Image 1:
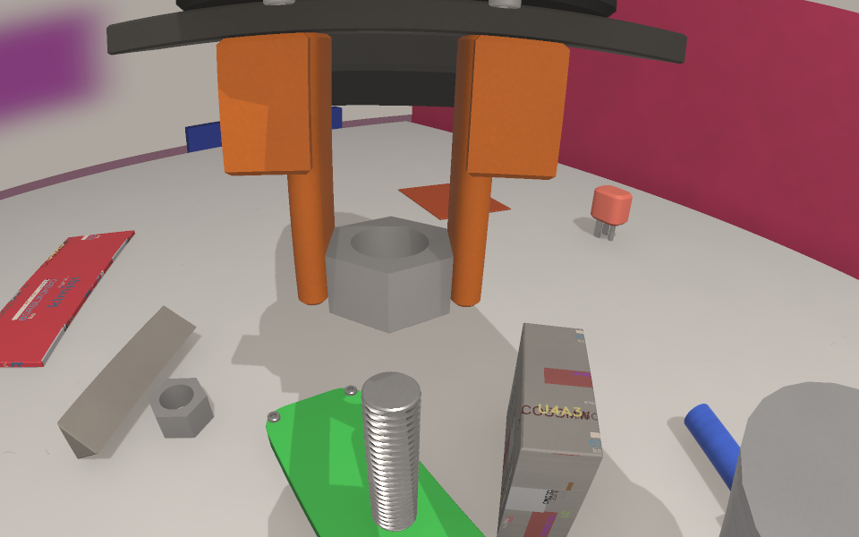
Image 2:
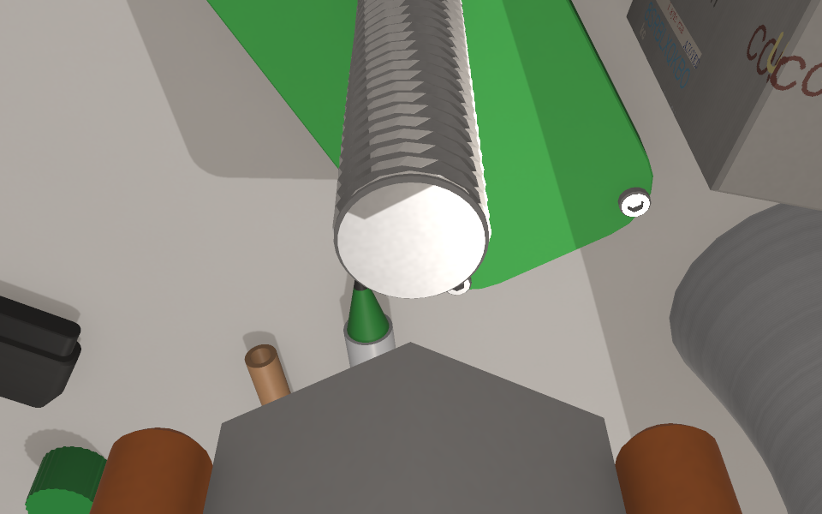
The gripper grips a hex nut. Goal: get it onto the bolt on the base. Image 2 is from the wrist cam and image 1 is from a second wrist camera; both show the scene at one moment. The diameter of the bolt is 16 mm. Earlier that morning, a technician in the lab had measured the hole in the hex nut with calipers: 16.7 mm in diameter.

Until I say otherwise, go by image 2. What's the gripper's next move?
It's lined up and straight, so slide it straight on.
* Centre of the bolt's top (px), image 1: (390, 389)
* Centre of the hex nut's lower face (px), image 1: (389, 296)
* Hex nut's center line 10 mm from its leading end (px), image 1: (389, 256)
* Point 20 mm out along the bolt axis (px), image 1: (390, 326)
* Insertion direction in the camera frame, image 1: [-0.05, 0.89, 0.45]
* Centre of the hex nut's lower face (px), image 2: (413, 483)
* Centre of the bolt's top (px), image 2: (411, 243)
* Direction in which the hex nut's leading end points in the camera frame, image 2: [0.00, -0.63, 0.78]
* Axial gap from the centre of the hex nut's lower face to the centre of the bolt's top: 28 mm
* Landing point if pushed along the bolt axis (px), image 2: (411, 243)
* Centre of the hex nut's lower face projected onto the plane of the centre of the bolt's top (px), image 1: (391, 389)
